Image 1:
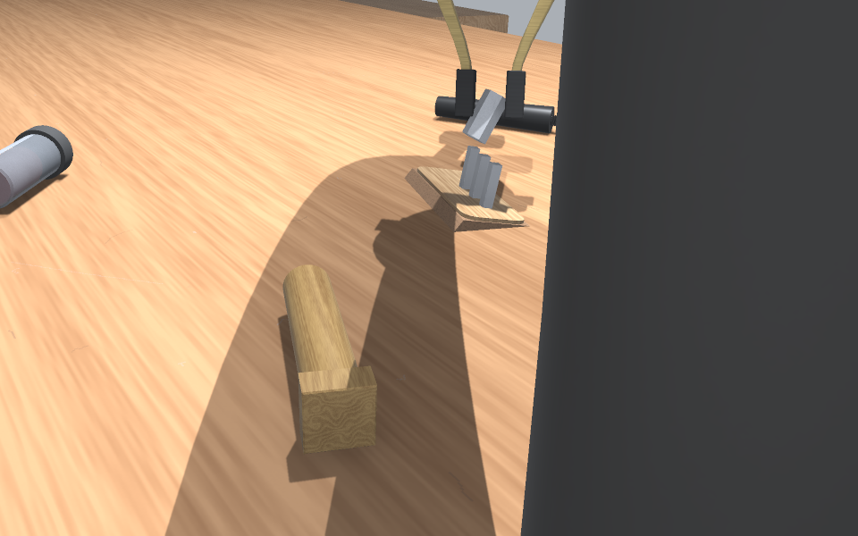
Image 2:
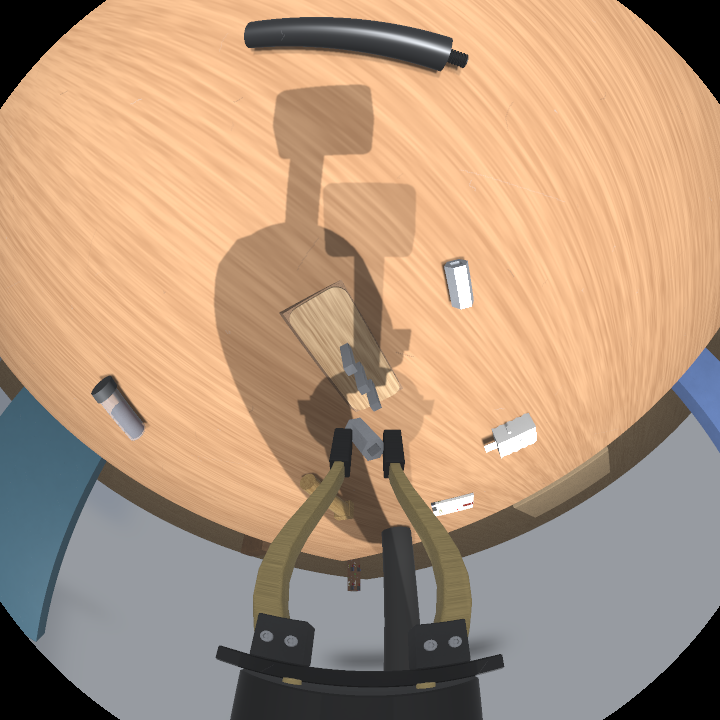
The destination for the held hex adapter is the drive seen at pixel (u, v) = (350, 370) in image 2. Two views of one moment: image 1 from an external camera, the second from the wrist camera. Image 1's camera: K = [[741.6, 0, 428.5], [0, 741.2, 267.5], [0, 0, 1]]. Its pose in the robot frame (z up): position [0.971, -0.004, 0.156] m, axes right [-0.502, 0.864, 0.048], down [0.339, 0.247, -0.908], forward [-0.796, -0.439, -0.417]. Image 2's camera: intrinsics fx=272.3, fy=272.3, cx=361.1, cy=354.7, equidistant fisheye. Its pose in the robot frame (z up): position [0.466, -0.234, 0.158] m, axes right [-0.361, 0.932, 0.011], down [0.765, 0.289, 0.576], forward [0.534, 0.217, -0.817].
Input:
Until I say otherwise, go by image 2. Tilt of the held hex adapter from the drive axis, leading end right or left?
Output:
Left
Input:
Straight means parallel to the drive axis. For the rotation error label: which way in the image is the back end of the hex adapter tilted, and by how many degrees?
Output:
Right, 17°
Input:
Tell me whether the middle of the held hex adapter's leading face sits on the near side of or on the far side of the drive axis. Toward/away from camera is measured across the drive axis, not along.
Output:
Far side
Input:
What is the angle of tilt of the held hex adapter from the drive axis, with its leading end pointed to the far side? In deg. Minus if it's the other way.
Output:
13
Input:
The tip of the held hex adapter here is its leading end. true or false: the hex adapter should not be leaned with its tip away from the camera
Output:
true
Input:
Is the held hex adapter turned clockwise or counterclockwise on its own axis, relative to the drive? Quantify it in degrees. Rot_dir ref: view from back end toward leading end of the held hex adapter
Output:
Clockwise, 1 degree
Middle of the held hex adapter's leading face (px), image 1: (473, 138)
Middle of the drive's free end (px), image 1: (474, 147)
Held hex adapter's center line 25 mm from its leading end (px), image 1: (494, 99)
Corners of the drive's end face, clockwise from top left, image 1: (467, 145), (476, 146), (480, 149), (471, 148)
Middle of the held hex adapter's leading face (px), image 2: (354, 427)
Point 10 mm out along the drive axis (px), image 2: (352, 380)
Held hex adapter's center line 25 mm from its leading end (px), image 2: (372, 447)
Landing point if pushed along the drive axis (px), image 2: (352, 414)
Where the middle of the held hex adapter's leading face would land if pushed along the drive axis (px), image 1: (468, 159)
